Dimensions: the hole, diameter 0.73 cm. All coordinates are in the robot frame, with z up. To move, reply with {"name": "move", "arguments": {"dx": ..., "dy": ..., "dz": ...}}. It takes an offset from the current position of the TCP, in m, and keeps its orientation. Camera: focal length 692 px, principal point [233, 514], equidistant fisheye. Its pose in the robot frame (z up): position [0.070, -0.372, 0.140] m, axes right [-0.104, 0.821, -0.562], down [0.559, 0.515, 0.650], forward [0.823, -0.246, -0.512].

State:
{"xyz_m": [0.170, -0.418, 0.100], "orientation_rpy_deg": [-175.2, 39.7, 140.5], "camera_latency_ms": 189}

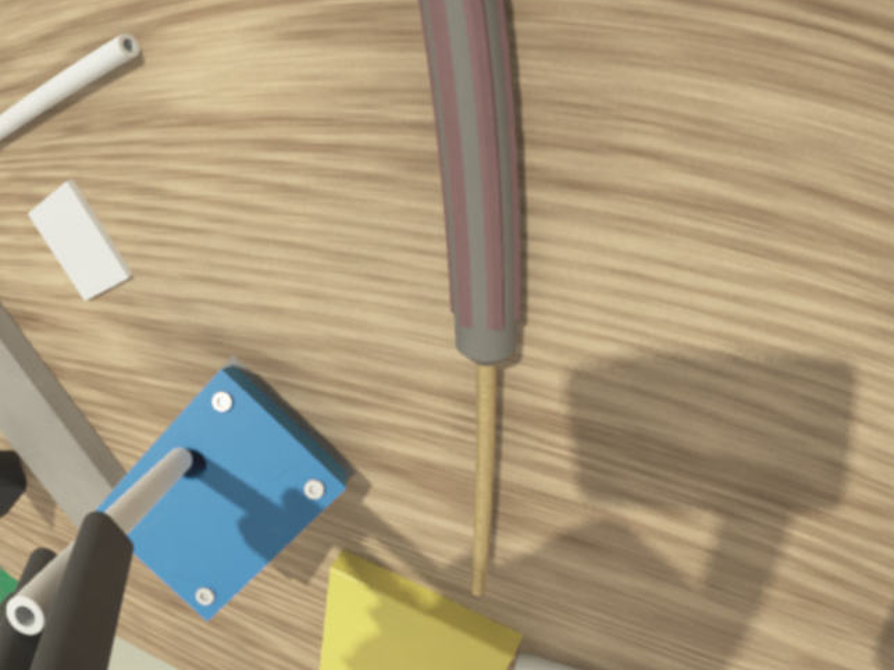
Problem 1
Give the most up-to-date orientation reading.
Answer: [-175.2, 39.7, 140.5]
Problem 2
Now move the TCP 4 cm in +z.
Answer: {"name": "move", "arguments": {"dx": 0.000, "dy": 0.000, "dz": 0.040}}
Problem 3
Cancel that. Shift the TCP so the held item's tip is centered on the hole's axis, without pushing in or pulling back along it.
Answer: {"name": "move", "arguments": {"dx": 0.001, "dy": 0.003, "dz": 0.000}}
